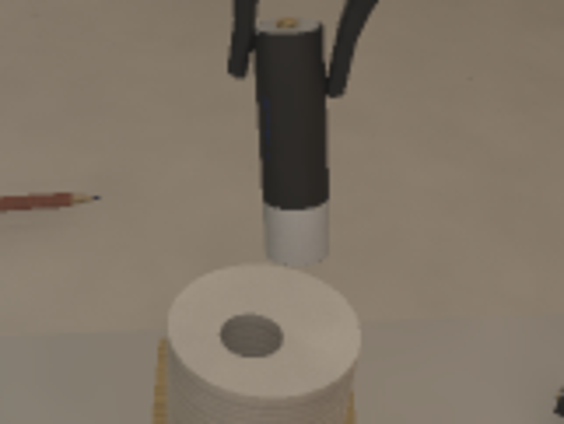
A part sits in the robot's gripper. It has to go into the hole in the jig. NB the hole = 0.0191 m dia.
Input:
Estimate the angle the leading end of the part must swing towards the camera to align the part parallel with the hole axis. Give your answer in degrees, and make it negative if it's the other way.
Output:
-11
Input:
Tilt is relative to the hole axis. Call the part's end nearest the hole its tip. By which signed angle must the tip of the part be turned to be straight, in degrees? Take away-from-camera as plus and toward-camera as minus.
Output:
+11°
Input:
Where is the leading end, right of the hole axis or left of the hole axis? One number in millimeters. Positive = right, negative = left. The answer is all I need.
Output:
11
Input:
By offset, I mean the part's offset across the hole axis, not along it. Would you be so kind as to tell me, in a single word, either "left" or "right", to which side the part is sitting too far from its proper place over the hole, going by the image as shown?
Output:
right
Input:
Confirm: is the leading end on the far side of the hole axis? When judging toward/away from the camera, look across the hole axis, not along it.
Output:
yes
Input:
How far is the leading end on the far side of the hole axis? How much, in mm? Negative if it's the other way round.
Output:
5
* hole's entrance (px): (251, 335)
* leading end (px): (297, 252)
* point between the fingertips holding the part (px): (286, 80)
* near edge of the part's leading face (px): (295, 267)
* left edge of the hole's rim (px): (219, 331)
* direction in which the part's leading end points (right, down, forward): [0.11, 0.84, 0.54]
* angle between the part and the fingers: 21°
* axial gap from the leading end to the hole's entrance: 30 mm
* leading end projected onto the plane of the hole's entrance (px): (287, 329)
